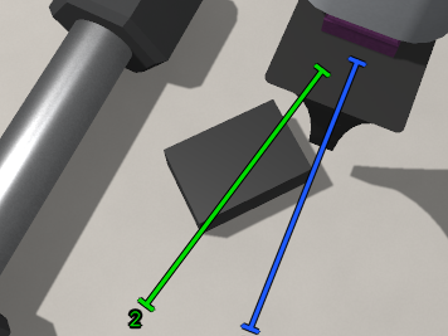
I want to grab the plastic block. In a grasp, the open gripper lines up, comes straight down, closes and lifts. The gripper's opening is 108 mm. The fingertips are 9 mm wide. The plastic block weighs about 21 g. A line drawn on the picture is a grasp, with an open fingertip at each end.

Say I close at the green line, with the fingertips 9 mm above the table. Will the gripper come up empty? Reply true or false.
false
